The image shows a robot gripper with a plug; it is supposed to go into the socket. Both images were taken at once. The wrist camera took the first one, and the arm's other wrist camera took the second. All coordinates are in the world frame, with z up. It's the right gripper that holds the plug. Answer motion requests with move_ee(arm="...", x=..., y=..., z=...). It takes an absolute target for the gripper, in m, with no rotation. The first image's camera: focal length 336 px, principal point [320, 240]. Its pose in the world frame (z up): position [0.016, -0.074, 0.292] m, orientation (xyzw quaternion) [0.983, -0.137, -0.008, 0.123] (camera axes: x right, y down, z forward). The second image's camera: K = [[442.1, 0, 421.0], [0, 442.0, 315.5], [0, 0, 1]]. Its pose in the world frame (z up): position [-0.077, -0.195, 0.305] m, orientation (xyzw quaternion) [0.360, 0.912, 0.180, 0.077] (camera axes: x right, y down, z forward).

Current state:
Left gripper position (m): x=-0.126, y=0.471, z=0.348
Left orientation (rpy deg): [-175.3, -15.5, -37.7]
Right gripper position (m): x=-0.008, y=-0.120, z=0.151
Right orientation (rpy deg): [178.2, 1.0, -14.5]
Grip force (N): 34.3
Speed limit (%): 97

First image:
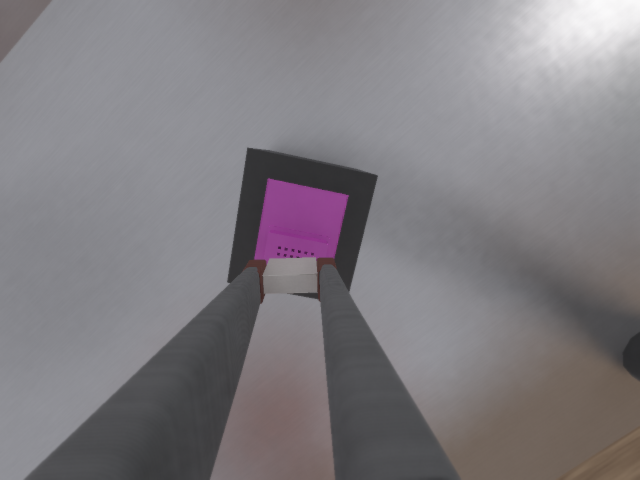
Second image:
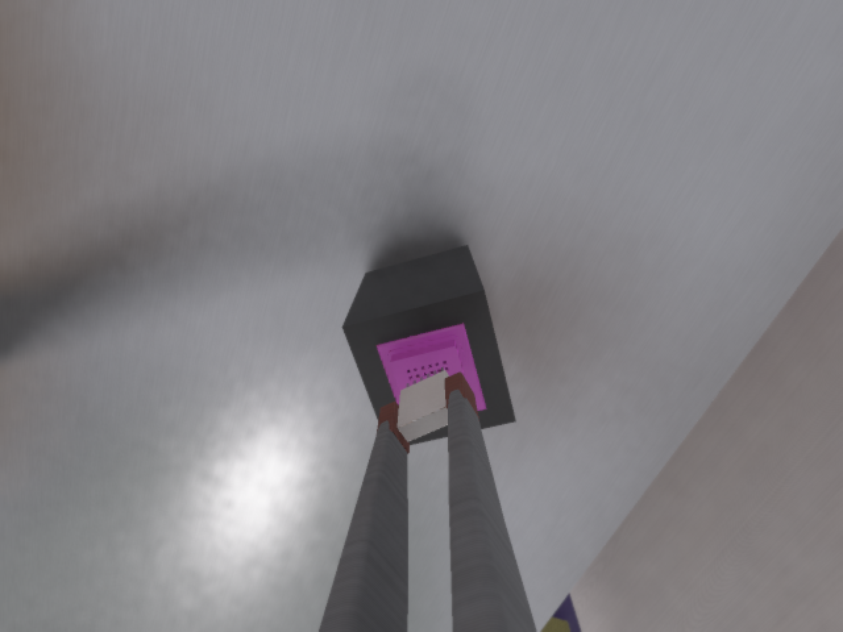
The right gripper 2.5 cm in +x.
move_ee(arm="right", x=0.017, y=-0.120, z=0.151)
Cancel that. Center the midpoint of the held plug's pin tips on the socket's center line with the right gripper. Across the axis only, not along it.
move_ee(arm="right", x=-0.007, y=-0.119, z=0.151)
